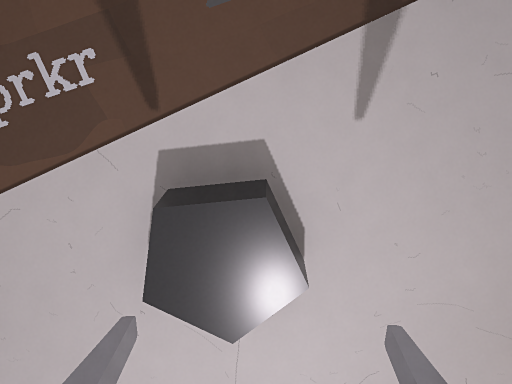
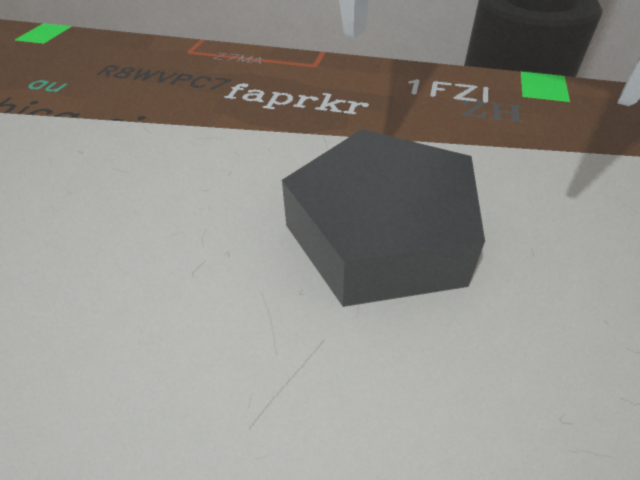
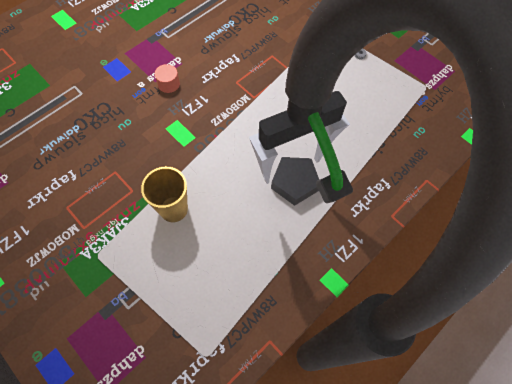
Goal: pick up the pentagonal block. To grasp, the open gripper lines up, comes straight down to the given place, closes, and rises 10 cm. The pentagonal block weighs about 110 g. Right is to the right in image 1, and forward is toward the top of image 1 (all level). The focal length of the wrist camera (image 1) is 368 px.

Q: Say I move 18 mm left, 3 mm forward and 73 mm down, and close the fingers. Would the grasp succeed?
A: Yes

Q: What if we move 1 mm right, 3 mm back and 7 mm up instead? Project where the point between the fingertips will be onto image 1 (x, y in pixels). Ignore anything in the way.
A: (261, 351)
